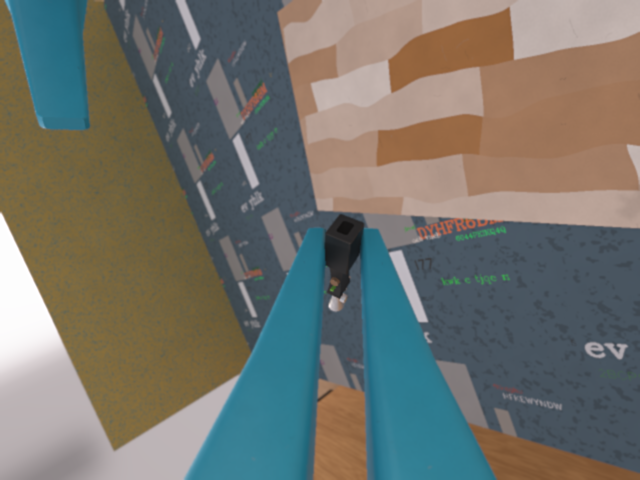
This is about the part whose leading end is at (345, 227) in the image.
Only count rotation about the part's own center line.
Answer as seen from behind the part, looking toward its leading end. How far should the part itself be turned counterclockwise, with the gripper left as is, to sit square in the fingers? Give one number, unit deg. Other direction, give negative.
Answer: -26.0
